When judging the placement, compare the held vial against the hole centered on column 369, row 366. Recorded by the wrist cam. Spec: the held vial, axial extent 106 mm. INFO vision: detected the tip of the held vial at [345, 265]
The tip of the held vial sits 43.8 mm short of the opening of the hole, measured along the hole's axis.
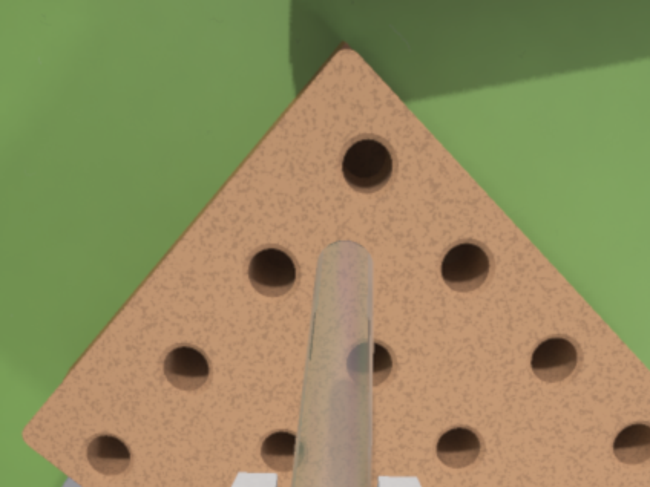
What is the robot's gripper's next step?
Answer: Swing the held vial's tail end 15° up in the image, pivoting on its tip. Move the held vial 7.2 mm right and 36.5 mm down in the image. Then slide it straight in.

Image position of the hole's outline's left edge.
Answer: [346, 366]

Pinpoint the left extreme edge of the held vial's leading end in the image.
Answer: [319, 265]

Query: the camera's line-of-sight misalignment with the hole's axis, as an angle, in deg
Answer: 16°

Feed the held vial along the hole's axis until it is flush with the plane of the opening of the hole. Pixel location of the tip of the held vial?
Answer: [345, 236]
